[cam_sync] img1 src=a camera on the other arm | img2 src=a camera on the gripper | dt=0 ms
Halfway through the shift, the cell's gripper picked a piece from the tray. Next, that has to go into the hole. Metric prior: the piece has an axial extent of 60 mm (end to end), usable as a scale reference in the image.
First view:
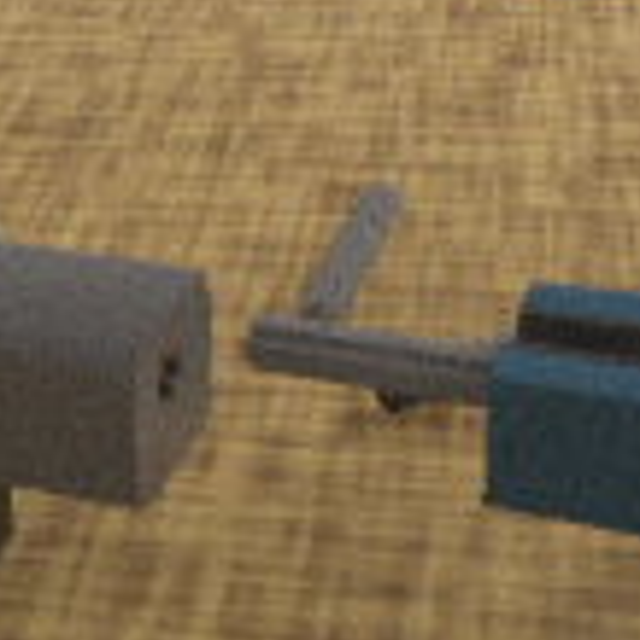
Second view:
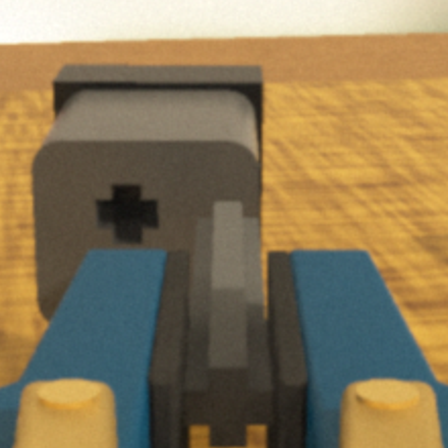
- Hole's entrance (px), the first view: x=168, y=378
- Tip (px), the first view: x=253, y=340
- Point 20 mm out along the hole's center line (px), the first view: x=294, y=400
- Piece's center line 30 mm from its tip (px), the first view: x=441, y=371
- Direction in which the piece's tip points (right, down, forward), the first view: [-0.91, -0.16, 0.39]
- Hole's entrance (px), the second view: x=126, y=214
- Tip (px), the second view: x=228, y=230
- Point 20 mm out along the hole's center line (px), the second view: x=116, y=256
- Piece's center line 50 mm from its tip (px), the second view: x=228, y=369
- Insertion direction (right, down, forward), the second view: [0.00, -0.34, 0.94]
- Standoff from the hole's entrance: 8.7 mm
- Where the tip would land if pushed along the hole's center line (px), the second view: x=228, y=213
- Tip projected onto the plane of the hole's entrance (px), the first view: x=200, y=332

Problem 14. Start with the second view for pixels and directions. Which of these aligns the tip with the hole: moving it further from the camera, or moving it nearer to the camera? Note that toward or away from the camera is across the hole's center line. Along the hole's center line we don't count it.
Further

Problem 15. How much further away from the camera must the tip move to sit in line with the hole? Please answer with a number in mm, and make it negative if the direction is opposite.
+2.1
